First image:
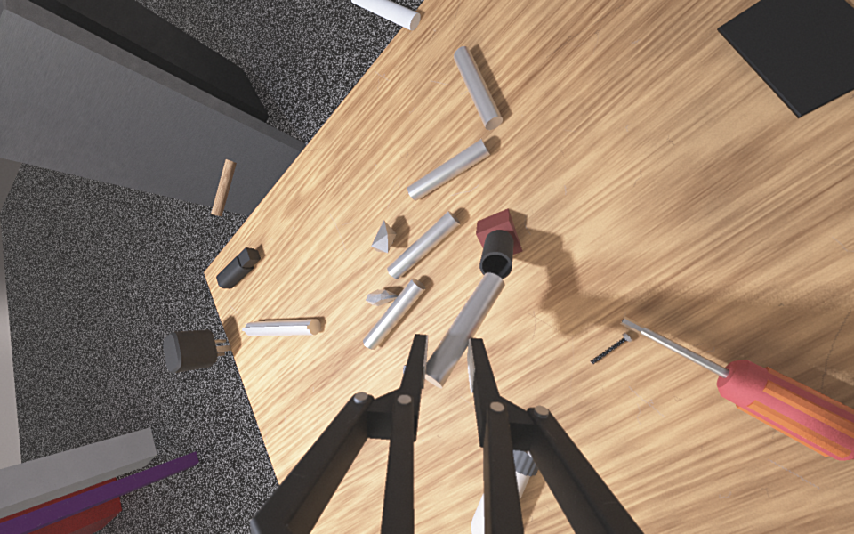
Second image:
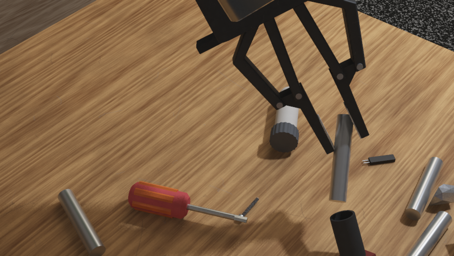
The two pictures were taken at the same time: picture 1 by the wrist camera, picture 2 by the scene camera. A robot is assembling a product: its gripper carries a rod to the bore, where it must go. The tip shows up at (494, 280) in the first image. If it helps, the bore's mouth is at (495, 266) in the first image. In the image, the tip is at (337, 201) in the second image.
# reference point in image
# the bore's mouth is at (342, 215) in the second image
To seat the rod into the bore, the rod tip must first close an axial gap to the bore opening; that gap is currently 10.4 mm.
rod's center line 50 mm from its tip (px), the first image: (447, 355)
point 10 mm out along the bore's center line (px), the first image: (494, 275)
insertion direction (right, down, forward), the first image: [0.24, -0.47, 0.85]
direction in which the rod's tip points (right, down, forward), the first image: [0.55, -0.72, 0.42]
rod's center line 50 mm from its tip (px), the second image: (343, 134)
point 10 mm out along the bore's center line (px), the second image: (338, 203)
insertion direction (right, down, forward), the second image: [0.28, 0.93, 0.21]
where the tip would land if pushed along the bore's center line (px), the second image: (340, 214)
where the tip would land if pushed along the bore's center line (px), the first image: (495, 271)
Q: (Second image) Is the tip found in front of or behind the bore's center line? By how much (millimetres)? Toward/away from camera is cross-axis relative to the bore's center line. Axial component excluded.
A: behind, 3.3 mm
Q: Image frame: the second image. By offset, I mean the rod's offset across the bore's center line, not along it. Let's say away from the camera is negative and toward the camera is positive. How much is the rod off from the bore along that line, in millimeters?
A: -3.3 mm
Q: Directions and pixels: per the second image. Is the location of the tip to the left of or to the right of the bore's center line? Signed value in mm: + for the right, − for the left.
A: -0.6
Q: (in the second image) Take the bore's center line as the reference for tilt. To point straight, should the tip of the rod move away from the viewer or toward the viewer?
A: away
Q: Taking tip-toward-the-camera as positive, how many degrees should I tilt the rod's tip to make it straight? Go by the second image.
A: -28 degrees
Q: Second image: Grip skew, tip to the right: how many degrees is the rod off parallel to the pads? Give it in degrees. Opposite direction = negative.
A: -29
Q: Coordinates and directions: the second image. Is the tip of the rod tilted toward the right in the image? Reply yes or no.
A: no
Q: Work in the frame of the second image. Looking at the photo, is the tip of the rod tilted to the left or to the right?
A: To the left.
